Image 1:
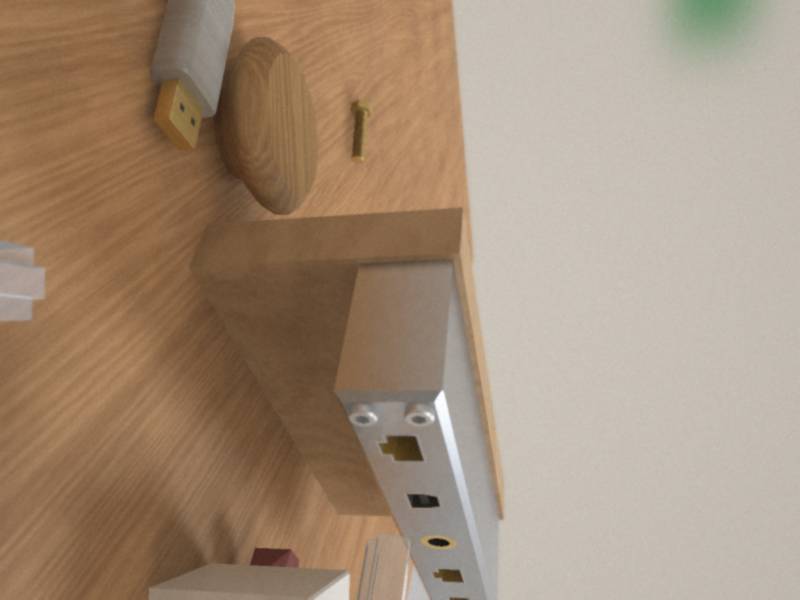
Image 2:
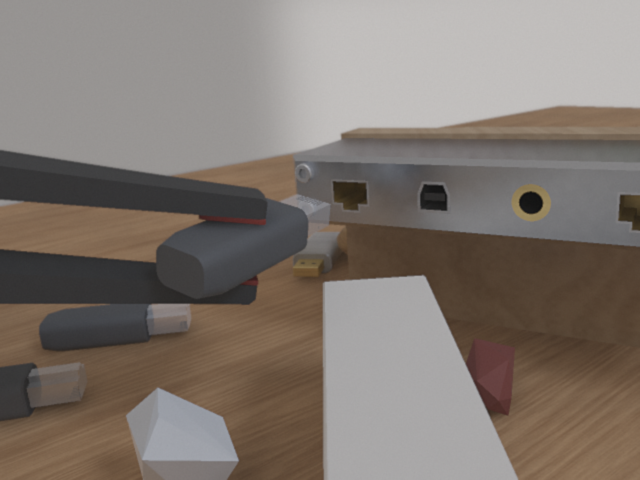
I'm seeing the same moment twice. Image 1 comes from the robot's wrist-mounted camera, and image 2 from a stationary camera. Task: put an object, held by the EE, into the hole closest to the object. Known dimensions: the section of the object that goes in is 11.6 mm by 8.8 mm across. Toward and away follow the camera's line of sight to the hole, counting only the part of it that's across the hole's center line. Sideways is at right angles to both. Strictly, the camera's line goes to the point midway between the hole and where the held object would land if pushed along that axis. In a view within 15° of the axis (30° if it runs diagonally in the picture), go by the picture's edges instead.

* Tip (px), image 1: (394, 546)
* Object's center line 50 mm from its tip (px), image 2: (190, 266)
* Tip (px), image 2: (313, 209)
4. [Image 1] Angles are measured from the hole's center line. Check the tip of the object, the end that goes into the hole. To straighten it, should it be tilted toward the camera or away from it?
Toward the camera
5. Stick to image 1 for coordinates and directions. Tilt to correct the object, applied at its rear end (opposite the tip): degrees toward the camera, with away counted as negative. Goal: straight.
-3°
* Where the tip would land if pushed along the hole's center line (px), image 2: (349, 192)
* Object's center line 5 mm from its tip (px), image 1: (390, 570)
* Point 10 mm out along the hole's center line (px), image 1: (400, 489)
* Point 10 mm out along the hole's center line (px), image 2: (334, 200)
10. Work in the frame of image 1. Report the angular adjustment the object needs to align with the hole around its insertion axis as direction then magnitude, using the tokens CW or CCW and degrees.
CCW 10
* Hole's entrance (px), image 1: (405, 448)
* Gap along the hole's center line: 22.6 mm
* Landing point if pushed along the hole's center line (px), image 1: (405, 448)
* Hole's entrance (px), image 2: (349, 192)
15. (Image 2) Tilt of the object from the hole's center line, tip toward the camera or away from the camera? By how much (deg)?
Toward, 4 deg
